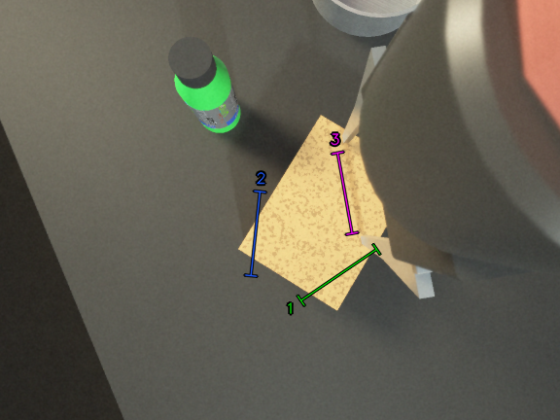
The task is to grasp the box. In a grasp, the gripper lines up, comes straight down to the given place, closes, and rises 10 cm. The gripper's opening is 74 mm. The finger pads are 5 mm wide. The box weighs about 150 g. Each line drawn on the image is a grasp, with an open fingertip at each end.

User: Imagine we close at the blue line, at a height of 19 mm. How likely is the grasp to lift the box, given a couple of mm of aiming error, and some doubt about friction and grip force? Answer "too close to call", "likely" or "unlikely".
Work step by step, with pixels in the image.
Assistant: Open fingertips: (250, 275) and (259, 191)
Way in: clear.
The fingers overlap it by 32 mm from their tips.
They meet a corner or a slope.
That's too steep for friction to hold.
Answer: unlikely
